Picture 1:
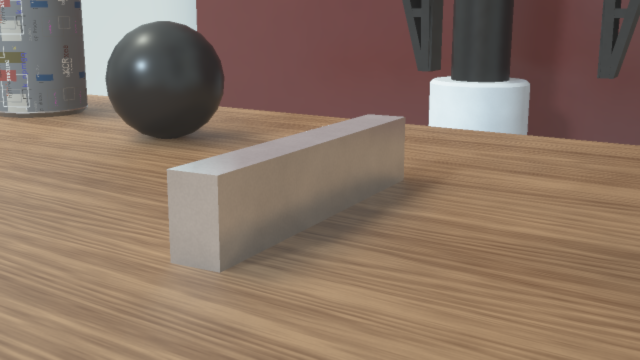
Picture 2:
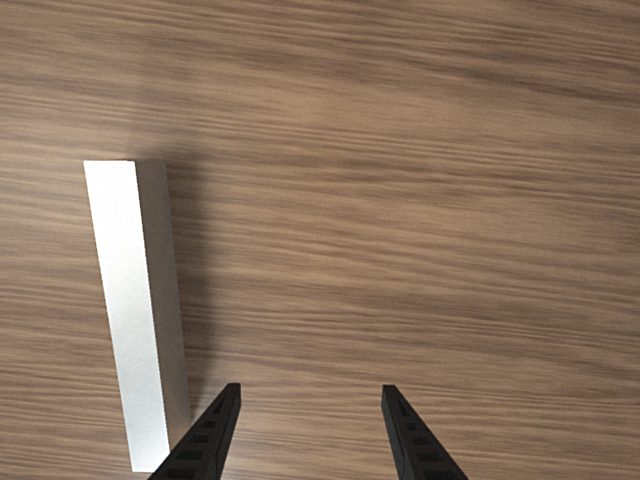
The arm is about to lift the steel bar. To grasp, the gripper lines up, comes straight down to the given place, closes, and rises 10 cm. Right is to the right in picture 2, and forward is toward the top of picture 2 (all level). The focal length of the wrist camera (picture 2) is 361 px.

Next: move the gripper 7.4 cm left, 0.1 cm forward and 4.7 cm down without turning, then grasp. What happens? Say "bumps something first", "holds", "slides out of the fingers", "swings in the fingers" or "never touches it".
holds

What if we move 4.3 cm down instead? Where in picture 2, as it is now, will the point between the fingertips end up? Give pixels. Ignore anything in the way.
(312, 336)

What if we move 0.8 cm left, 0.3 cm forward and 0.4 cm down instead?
(290, 382)

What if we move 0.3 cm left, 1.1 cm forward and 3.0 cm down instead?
(305, 328)

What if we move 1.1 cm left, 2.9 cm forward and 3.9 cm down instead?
(288, 285)

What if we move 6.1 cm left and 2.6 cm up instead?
(111, 452)

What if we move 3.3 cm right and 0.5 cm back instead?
(397, 405)

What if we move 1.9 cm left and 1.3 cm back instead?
(262, 424)
